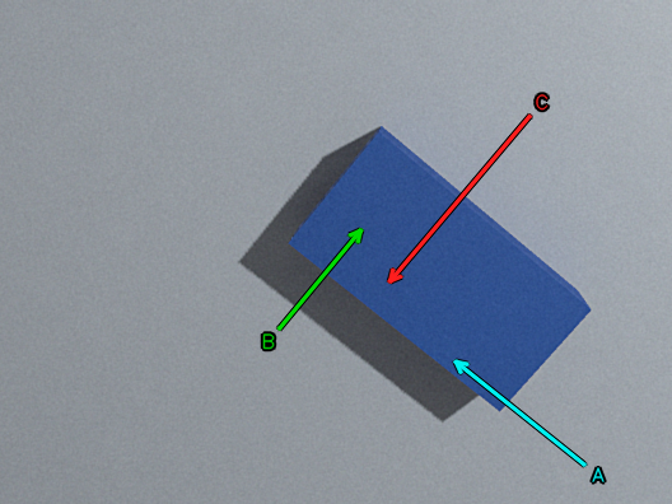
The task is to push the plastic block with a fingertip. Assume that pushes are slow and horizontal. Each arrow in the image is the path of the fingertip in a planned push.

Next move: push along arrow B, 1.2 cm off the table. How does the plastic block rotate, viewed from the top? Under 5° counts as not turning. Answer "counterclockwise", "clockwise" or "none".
clockwise
